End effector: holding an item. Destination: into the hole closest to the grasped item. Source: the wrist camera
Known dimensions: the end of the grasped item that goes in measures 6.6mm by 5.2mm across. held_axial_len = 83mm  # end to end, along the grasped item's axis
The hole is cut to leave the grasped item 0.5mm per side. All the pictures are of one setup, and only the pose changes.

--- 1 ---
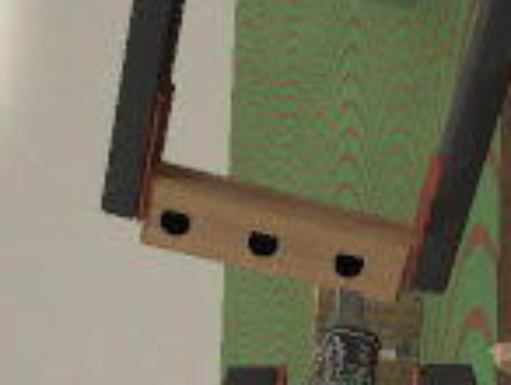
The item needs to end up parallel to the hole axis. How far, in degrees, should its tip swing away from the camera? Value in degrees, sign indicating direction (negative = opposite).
0
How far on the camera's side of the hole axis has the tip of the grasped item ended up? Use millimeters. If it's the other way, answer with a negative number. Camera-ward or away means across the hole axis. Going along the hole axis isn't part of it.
0
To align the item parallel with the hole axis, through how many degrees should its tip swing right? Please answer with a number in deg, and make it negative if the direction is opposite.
0
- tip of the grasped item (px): (348, 294)

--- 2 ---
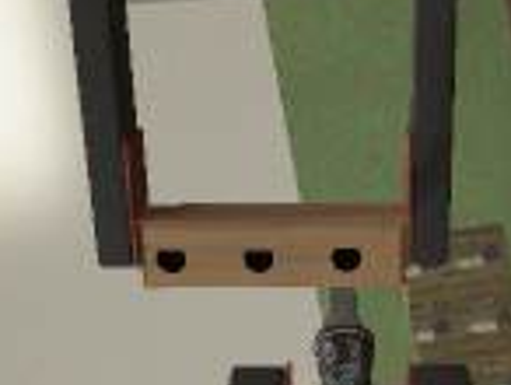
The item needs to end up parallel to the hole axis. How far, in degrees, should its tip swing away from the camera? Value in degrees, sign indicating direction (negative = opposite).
0
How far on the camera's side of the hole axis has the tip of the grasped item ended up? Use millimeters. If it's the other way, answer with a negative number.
-1
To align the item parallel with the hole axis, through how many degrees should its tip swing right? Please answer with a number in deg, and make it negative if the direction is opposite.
1
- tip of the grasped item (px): (341, 292)

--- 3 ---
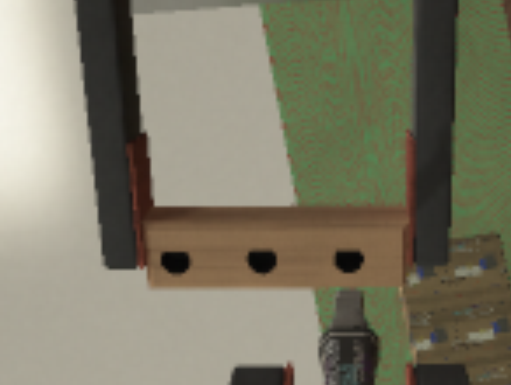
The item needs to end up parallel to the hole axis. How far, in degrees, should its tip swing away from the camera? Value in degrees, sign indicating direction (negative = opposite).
0
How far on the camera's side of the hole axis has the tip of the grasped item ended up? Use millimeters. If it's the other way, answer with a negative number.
0
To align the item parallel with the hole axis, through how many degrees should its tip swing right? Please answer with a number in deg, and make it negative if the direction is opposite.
0
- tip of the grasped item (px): (348, 294)

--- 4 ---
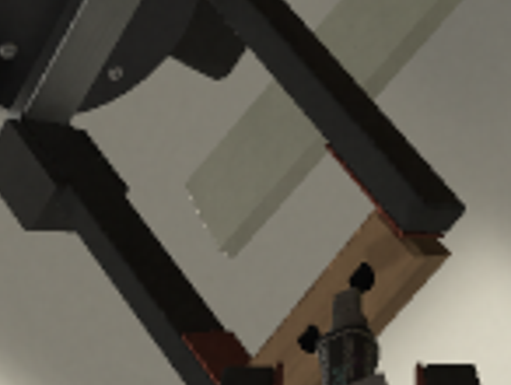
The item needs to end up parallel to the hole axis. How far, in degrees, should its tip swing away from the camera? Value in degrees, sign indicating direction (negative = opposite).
-28
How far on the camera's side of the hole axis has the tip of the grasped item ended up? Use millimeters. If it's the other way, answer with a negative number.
3
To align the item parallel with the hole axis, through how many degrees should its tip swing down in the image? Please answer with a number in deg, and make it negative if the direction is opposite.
20
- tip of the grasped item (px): (347, 294)

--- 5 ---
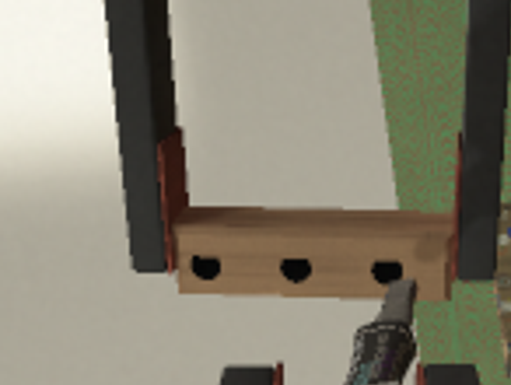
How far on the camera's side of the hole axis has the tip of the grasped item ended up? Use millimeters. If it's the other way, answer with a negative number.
1
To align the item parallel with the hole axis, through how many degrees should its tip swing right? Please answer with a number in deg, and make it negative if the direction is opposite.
-4
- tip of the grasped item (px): (404, 284)
